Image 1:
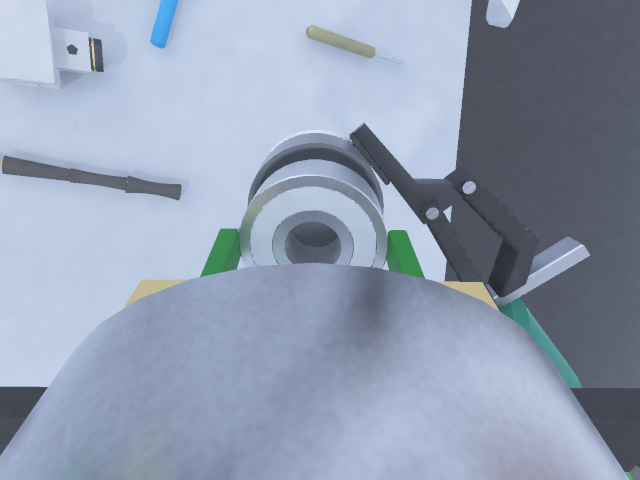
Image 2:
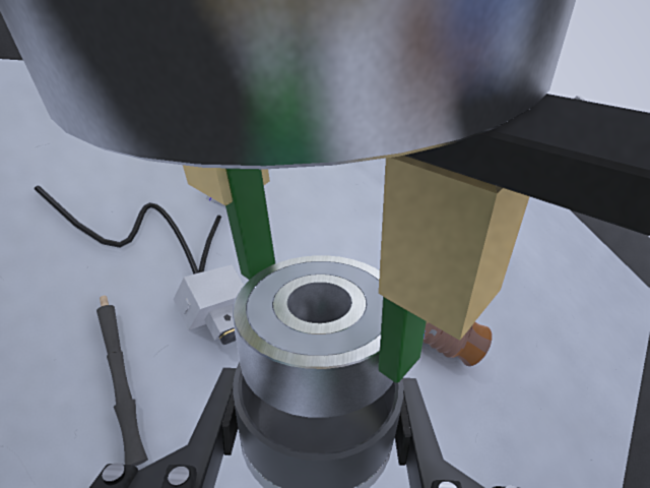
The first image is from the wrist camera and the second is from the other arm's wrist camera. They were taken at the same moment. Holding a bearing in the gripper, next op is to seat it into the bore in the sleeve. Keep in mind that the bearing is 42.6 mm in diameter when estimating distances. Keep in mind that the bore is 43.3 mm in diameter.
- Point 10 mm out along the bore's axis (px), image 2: (319,352)
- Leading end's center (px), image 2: (320,347)
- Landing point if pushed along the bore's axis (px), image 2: (319,376)
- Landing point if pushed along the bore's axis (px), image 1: (315,211)
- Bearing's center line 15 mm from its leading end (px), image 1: (312,246)
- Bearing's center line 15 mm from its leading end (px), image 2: (319,303)
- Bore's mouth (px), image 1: (315,211)
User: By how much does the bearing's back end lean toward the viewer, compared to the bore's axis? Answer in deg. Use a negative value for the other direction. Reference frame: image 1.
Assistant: 0
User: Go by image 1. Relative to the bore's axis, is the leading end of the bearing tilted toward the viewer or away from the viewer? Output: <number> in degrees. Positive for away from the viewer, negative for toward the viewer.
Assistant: 0
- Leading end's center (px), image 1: (315,225)
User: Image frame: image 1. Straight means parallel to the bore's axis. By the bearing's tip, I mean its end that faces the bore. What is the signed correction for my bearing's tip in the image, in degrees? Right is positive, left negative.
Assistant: -3°
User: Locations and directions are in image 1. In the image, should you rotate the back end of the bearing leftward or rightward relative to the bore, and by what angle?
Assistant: Rightward, 3°
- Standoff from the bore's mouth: 12 mm
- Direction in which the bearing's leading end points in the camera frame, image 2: [0.00, 0.86, 0.52]
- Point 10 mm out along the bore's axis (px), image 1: (315,223)
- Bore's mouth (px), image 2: (318,376)
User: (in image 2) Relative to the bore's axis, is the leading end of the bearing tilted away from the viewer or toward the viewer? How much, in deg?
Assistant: Toward, 2 degrees
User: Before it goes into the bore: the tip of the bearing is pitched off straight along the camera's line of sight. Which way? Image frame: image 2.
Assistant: Toward the lens
